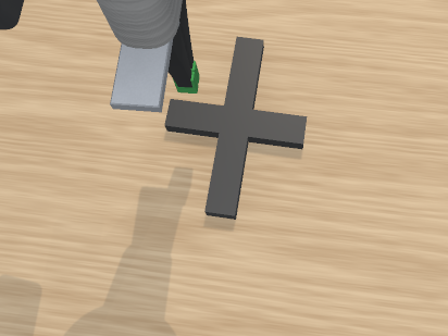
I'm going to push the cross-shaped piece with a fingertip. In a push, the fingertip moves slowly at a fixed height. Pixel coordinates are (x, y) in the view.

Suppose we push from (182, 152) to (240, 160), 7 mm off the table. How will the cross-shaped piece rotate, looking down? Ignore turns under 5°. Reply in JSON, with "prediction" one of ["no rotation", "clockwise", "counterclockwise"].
{"prediction": "counterclockwise"}
